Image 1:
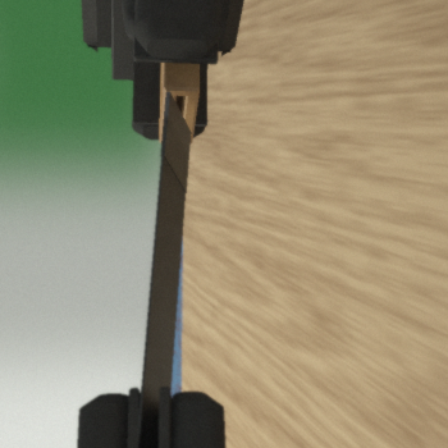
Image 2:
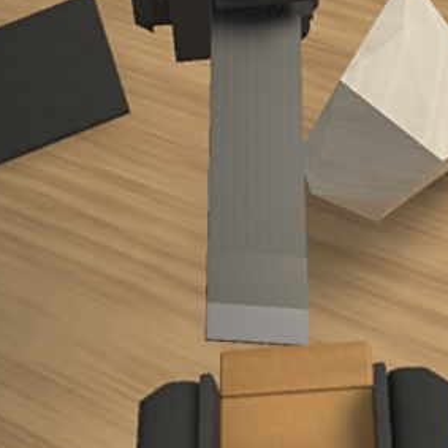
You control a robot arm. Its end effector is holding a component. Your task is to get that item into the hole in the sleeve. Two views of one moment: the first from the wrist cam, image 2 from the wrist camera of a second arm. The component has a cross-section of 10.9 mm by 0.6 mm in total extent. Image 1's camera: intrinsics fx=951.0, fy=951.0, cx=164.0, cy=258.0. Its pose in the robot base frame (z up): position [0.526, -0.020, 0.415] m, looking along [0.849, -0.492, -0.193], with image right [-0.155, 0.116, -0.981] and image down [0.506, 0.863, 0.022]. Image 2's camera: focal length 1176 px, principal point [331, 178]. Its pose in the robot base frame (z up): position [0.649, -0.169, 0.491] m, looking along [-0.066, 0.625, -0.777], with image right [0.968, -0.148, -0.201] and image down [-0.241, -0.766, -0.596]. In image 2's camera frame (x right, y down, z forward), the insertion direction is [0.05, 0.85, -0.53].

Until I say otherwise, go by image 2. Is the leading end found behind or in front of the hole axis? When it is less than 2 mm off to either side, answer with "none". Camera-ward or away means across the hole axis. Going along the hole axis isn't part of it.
none
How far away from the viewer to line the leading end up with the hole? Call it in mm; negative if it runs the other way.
0
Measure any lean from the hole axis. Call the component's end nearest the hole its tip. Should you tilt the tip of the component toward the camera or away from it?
toward
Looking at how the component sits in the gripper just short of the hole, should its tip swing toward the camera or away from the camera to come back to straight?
Its tip should swing 4° toward the camera.
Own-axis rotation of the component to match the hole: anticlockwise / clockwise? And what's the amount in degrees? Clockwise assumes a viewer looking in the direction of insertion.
19° clockwise
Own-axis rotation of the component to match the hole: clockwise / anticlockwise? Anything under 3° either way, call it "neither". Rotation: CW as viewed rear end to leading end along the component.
Clockwise
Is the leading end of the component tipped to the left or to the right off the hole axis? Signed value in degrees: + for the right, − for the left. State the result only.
-1
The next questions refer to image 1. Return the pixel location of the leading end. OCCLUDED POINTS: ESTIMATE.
[178, 112]
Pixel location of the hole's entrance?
[178, 119]
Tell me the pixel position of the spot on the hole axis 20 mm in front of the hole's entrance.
[178, 243]
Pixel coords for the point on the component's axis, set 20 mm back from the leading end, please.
[168, 241]
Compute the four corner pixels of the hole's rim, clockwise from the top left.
[176, 96], [185, 97], [180, 139], [172, 139]
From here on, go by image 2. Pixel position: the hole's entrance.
[297, 354]
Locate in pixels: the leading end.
[257, 342]
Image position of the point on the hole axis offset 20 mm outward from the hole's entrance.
[291, 189]
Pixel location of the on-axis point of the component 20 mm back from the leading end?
[256, 174]
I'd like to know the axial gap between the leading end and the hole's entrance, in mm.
1
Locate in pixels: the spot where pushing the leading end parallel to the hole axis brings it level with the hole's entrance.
[257, 356]
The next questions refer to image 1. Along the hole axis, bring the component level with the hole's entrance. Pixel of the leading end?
[179, 103]
